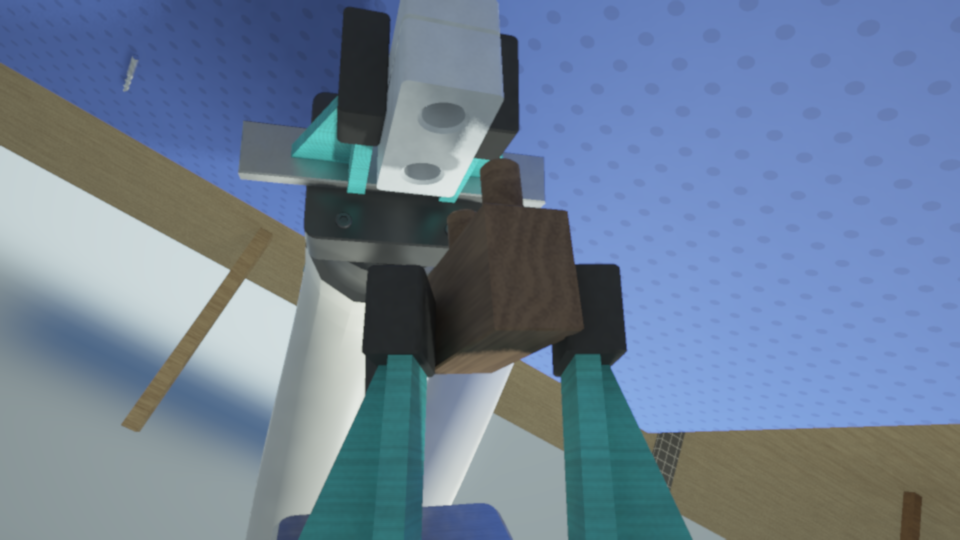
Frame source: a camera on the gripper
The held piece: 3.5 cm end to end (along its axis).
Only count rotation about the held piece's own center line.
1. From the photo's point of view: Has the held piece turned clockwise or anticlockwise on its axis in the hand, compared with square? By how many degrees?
21 degrees clockwise
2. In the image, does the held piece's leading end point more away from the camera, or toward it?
Away
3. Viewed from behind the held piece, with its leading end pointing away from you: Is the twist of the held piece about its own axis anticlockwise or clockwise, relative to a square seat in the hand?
Clockwise
